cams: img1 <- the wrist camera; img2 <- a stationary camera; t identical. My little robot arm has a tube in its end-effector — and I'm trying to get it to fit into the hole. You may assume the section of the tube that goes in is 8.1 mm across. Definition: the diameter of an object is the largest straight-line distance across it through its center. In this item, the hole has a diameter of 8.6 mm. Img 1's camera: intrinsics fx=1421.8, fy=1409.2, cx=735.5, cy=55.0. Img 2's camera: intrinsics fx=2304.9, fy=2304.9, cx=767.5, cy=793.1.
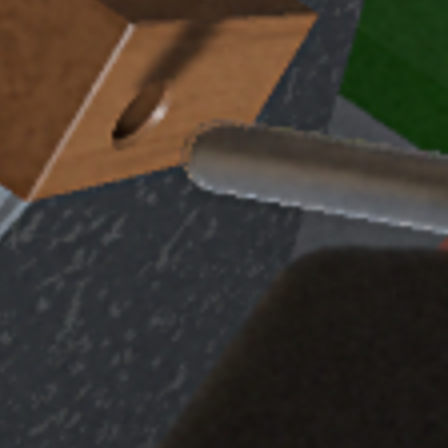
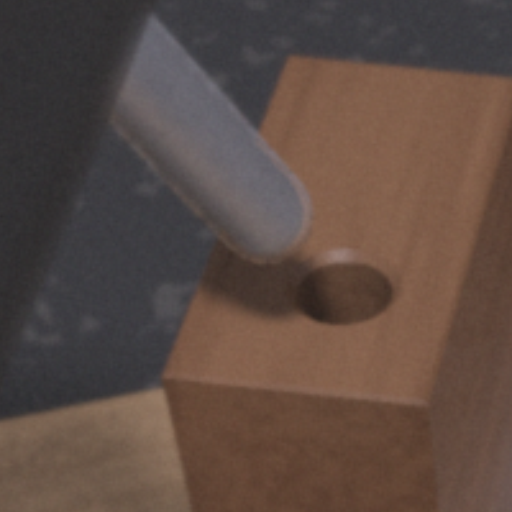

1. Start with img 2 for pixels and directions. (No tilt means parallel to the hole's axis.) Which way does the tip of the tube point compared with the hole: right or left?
Right

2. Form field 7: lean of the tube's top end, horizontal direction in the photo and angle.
Left, 28°

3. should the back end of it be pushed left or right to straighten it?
right

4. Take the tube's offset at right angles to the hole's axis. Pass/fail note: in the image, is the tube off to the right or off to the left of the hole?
Off to the left

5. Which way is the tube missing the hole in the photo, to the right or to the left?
It's missing it to the left.

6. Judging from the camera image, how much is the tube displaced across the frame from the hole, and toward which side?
3.8 mm toward the left

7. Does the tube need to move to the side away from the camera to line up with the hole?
Yes
